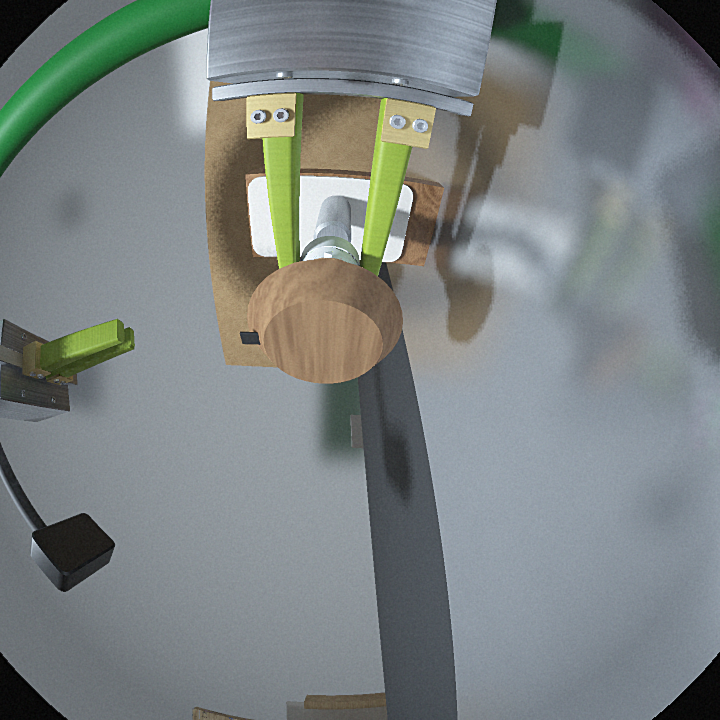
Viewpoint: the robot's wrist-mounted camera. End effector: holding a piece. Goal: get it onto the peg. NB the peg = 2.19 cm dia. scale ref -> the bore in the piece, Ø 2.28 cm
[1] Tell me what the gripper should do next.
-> It's lined up and straight, so push it straight on.
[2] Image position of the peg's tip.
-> (332, 239)
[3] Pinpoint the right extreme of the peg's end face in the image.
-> (347, 241)
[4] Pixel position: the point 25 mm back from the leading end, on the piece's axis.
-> (327, 290)
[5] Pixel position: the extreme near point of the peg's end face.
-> (333, 225)
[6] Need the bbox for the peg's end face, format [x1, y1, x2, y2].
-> [316, 225, 347, 253]
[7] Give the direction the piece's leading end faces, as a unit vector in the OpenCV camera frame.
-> [-0.04, -0.76, 0.65]
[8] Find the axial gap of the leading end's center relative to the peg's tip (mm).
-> 26.3
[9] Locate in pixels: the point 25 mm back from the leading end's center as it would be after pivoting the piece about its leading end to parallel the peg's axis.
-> (327, 290)
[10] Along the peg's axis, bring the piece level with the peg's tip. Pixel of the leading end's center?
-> (332, 239)
